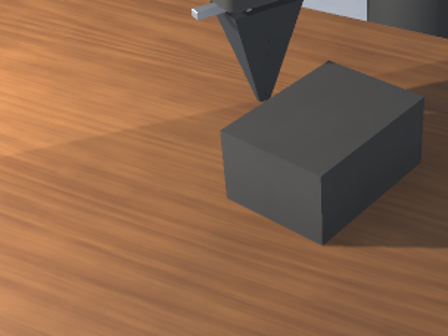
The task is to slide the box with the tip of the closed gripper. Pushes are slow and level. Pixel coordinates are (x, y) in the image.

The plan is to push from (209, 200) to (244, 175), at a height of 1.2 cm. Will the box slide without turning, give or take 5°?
No
